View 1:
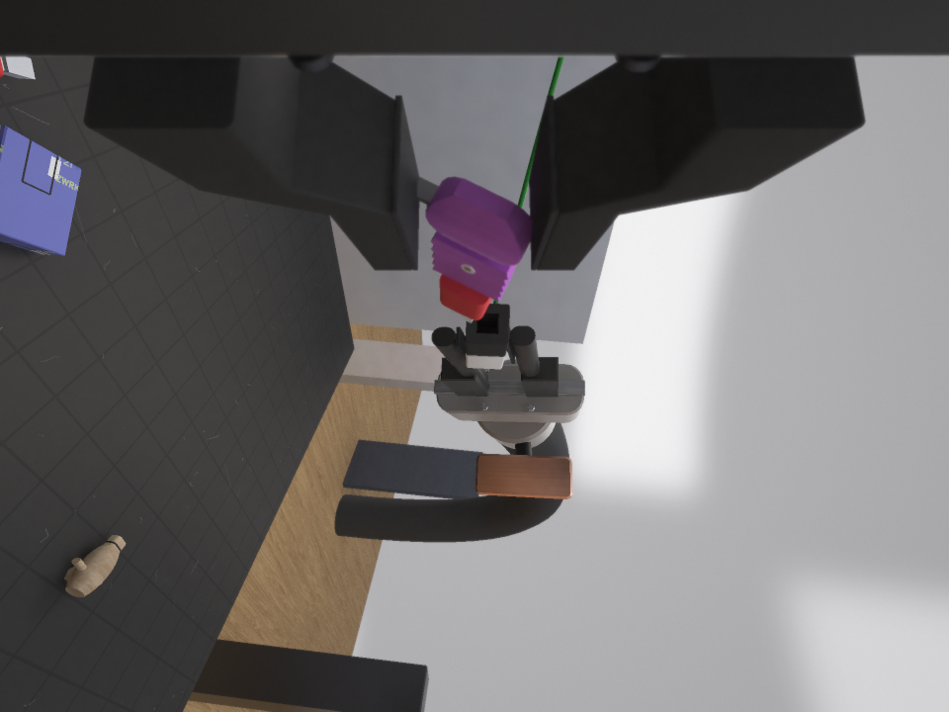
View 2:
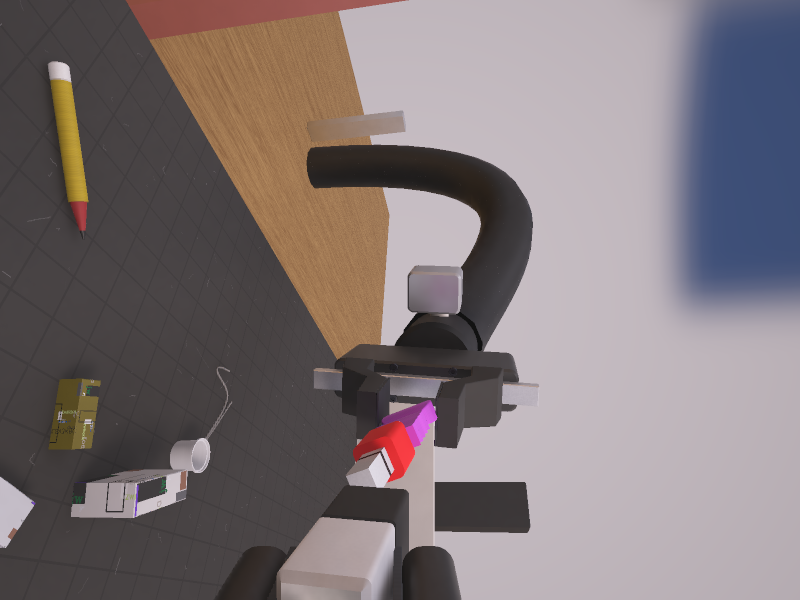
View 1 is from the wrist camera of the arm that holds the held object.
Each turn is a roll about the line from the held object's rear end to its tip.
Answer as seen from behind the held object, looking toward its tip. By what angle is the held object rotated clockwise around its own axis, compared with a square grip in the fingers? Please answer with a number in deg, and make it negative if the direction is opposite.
26
